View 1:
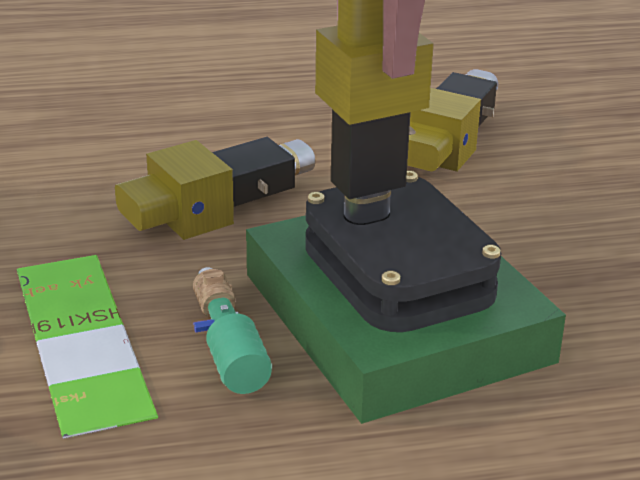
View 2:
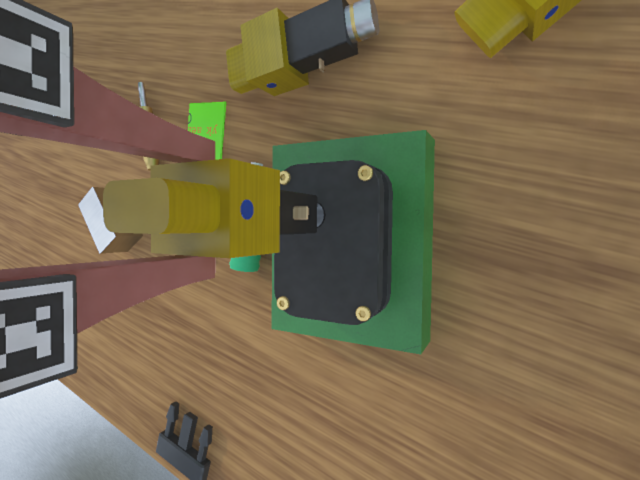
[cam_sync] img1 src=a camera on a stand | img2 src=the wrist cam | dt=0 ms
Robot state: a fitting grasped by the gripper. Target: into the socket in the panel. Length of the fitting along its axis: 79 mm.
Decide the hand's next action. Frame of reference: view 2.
It's lined up and straight, so guide it straight in.
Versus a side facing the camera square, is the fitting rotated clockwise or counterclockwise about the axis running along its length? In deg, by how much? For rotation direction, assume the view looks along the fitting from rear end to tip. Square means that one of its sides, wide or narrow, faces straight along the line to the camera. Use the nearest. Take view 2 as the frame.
Counterclockwise, 2.6 degrees
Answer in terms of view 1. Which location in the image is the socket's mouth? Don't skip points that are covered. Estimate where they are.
(366, 214)
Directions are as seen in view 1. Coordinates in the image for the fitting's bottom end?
(366, 213)
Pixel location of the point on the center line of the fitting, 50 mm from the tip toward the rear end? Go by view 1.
(372, 76)
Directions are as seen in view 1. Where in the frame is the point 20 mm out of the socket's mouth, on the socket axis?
(369, 162)
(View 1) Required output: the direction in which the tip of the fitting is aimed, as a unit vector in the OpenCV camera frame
[-0.01, 0.85, 0.53]
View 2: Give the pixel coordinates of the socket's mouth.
(307, 215)
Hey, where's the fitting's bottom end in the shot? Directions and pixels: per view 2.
(307, 215)
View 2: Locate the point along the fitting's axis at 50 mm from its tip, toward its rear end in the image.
(223, 210)
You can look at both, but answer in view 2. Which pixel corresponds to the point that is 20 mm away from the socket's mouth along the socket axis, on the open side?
(281, 213)
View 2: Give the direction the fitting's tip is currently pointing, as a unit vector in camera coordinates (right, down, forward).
[0.46, -0.03, 0.89]
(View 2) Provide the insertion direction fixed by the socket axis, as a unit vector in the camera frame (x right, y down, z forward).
[0.46, -0.03, 0.89]
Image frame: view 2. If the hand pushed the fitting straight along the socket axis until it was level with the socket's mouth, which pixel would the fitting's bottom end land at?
(307, 215)
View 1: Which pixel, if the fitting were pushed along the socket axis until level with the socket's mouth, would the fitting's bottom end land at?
(366, 214)
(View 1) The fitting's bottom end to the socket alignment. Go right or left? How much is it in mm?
0 mm
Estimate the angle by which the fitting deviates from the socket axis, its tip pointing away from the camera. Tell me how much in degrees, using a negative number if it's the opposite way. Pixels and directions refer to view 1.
0.0
